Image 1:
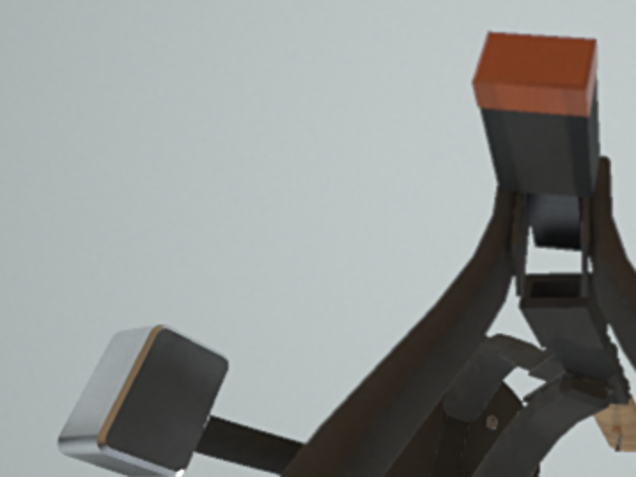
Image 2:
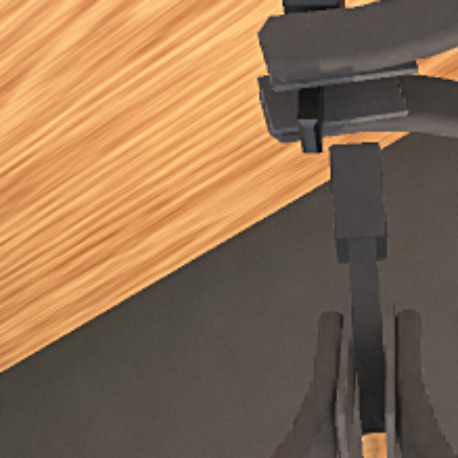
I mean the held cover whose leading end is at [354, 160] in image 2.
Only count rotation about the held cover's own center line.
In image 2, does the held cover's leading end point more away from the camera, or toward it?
away
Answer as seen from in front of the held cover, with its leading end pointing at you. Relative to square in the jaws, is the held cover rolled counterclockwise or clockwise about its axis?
counterclockwise
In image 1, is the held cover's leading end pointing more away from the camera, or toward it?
toward
